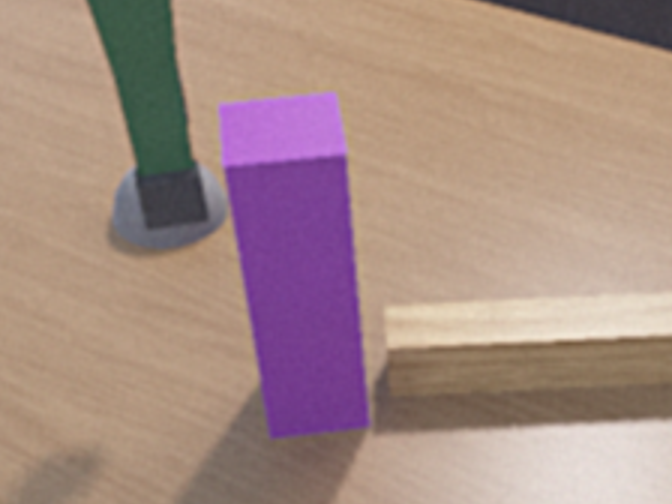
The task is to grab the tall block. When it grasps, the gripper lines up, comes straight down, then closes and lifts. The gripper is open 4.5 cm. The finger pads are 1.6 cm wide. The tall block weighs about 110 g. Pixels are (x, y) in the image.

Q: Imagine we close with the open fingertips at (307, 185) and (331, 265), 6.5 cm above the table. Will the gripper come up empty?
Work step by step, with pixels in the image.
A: Way in: a finger hits the tall block at (288, 154).
Answer: Yes.
